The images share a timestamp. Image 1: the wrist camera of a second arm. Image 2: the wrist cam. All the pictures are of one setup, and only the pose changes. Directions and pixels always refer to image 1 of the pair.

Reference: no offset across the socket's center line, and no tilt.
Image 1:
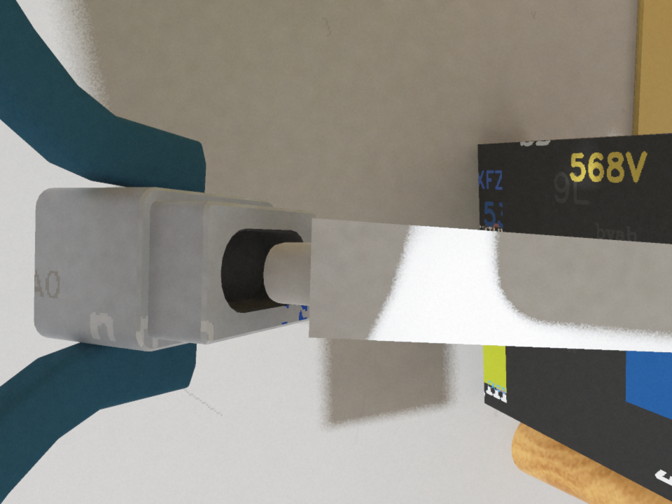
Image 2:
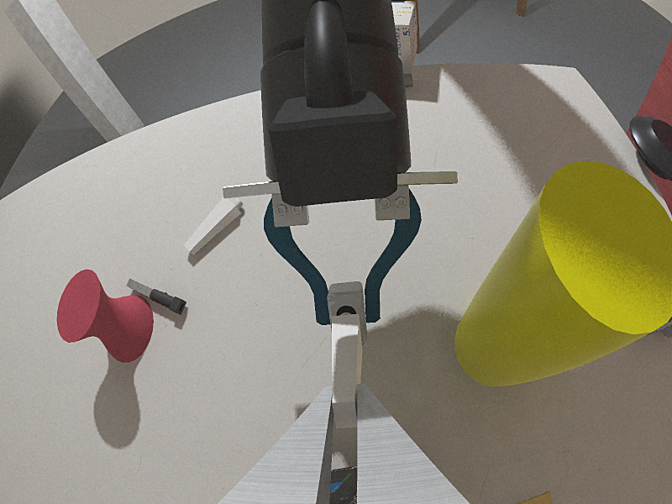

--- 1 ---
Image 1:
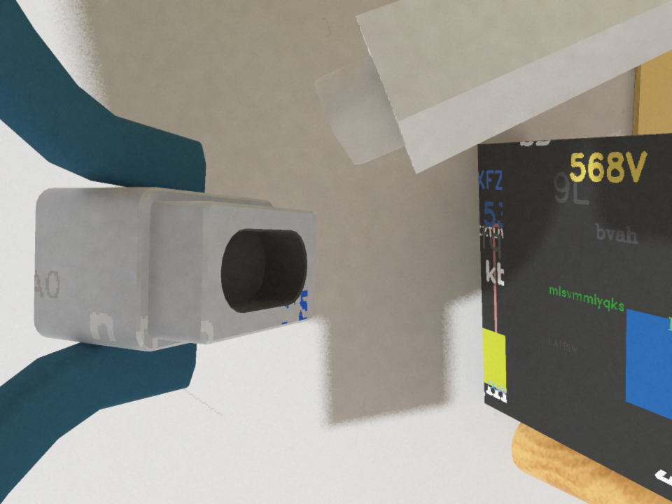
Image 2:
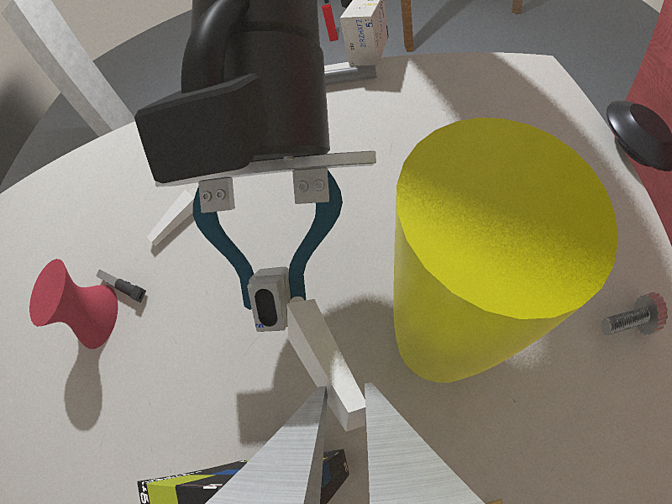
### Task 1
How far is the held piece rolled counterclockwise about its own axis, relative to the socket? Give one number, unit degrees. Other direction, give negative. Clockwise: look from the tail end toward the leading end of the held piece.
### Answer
-7
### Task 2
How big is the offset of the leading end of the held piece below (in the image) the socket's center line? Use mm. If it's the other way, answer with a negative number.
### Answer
-17.0

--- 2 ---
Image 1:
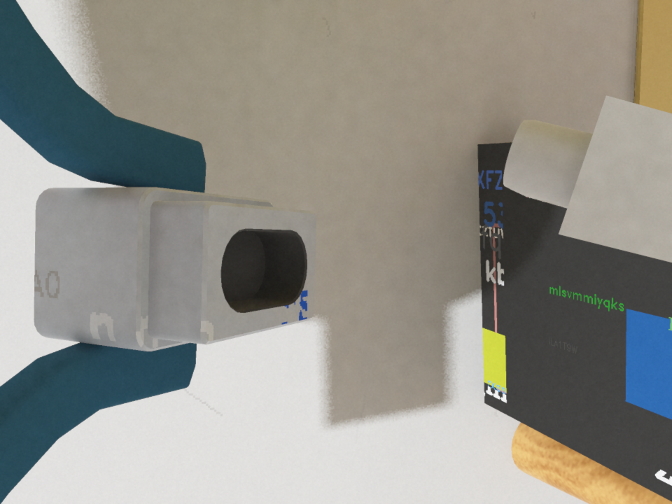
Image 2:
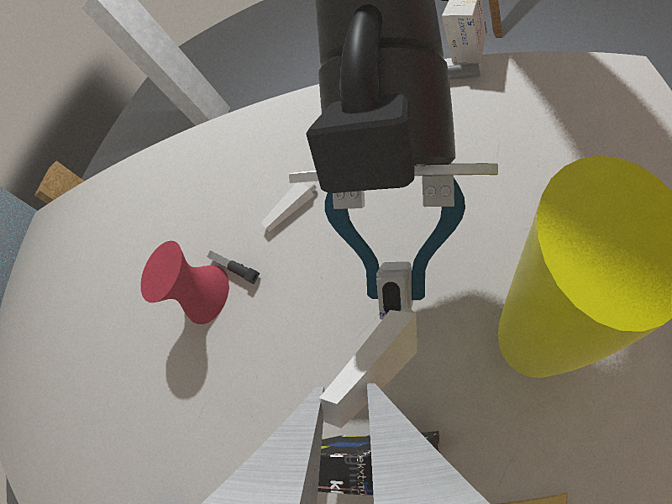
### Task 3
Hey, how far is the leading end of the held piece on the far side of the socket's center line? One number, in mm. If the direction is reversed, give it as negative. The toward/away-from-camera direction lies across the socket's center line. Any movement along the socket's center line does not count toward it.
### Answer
0.8
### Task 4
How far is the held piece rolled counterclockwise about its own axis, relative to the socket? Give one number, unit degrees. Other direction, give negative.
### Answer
0
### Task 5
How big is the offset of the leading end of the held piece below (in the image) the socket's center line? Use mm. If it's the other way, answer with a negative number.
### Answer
-12.8

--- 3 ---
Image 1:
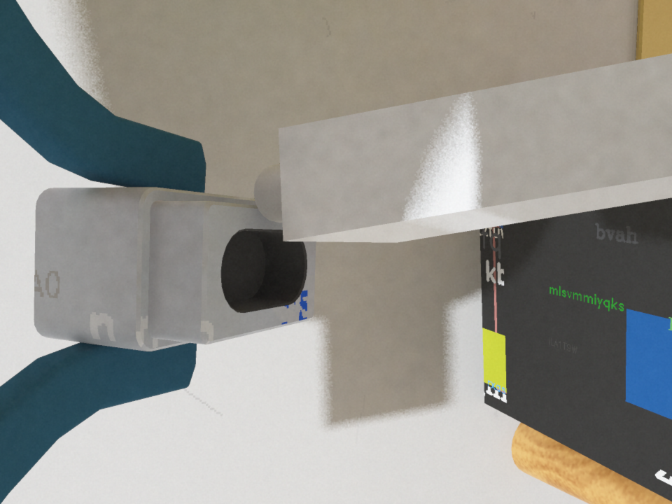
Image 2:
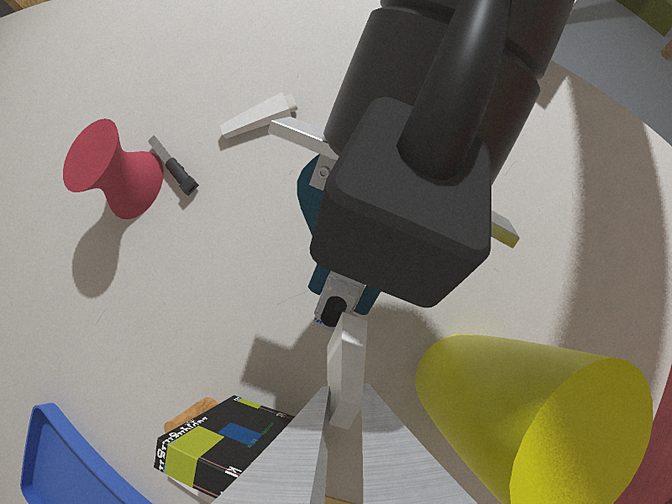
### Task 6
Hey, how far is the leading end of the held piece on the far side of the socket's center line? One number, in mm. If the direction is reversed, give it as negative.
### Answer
3.5
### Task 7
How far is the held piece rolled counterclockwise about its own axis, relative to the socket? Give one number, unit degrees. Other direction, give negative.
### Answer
-1
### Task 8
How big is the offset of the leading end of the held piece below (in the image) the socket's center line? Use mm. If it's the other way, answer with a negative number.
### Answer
-9.1
